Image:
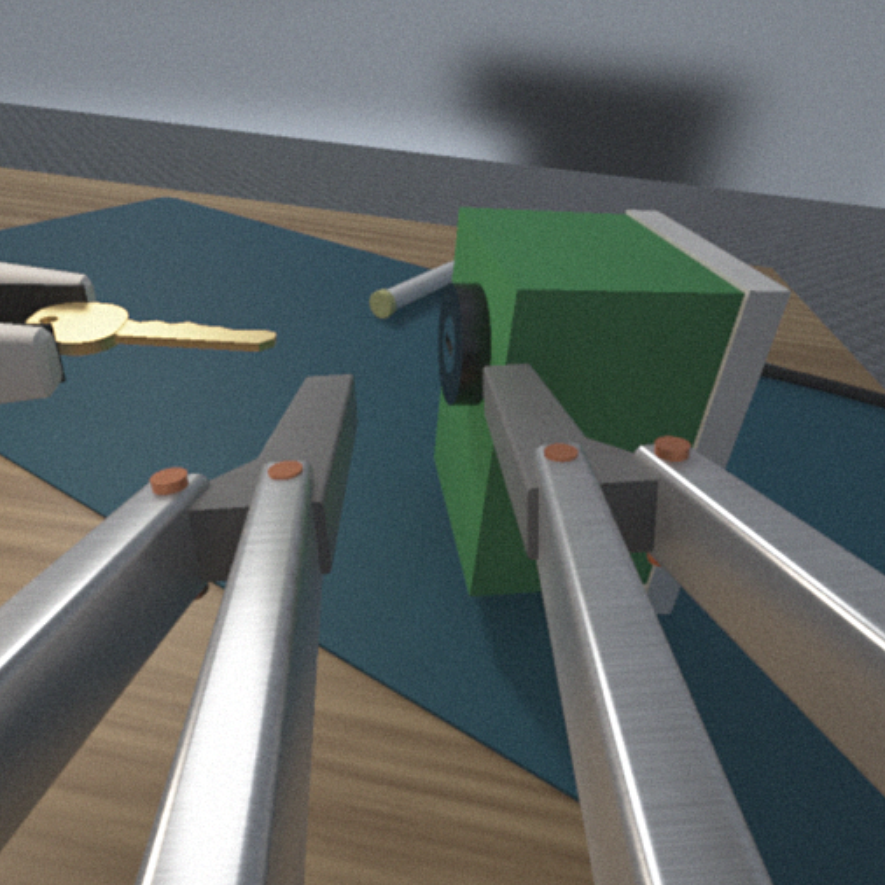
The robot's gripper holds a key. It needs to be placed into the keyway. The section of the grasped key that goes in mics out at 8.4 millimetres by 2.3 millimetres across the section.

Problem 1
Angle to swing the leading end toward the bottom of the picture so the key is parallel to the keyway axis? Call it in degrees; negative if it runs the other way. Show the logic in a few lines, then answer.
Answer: Leading end at [275, 339]
30 mm back along its center line: [141, 331]
If it were straight, that would be at [138, 339]
The difference has a component of 7.7 px toward the top of the picture
At about 4.4 px/mm, that's 7.7 / 4.4 = 1.8 mm
Its rear end leans asin(1.8 / 30) = 3° that way, so its leading end points toward the bottom of the picture
Answer: -3
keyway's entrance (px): [449, 344]
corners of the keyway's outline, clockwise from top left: [446, 330], [452, 347], [451, 358], [445, 341]
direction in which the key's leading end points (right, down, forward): [0.99, 0.06, 0.12]
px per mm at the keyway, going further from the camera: 0.8
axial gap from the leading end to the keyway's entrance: 41.9 mm
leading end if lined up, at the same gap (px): [275, 343]
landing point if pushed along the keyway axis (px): [450, 340]
